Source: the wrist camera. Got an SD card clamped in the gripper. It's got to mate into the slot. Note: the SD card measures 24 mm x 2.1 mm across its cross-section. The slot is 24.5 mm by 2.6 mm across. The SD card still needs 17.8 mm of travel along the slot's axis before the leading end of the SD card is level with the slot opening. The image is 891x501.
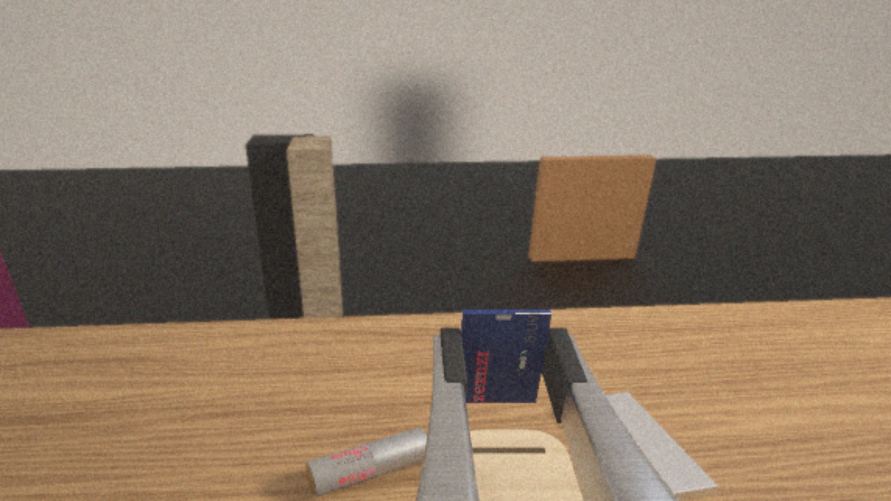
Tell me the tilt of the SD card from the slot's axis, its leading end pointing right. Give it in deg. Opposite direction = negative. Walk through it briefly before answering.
Leading end at [495, 400]
30 mm back along its center line: [506, 317]
If it were straight, that would be at [506, 317]
The difference has a component of 0.0 px right
At about 3.72 px/mm, that's 0.0 / 3.72 = 0.0 mm
Its tail end leans asin(0.0 / 30) = 0° that way
Answer: 0
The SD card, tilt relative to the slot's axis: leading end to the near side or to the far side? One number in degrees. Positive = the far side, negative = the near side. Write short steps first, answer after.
If it were straight, the SD card would be seen about 49° from end-on
It's seen about 49° from end-on
Its tail end leans 49 - 49 = 0°
Answer: 0
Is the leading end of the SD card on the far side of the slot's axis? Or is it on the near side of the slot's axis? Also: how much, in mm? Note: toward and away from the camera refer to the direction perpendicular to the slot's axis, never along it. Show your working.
Leading end at [495, 400], slot at [506, 450]
Gap along the axis ≈ 17.8 mm
Pushed straight in, it lands at [490, 442]
Its miss has a component of 5.0 px to the far side
Scale that way ≈ 2.24 px/mm
Offset = 5.0 / 2.24 = 2.2 mm
Answer: 2.2 mm to the far side
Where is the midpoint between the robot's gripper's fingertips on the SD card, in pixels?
[500, 347]
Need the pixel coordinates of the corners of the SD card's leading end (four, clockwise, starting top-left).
[456, 398], [534, 398], [536, 403], [456, 403]
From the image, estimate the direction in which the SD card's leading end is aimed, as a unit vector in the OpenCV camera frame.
[0.00, 0.81, 0.59]
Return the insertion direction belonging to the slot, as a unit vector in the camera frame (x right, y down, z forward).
[0.00, 0.81, 0.59]
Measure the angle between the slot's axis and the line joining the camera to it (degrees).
45
